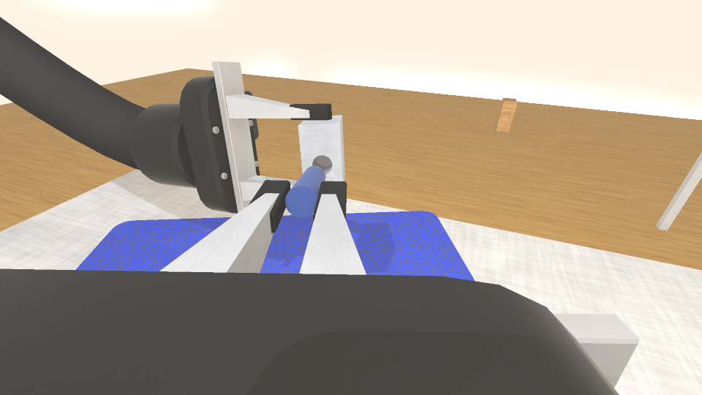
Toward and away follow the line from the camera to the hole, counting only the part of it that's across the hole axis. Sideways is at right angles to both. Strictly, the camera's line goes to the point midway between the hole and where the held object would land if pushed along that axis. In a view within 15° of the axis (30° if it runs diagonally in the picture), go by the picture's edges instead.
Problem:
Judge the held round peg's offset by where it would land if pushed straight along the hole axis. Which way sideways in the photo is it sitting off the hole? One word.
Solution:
left
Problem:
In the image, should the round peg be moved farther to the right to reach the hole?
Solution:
Yes
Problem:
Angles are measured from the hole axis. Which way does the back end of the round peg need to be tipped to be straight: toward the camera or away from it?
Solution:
The back end needs to be tipped away from the camera.
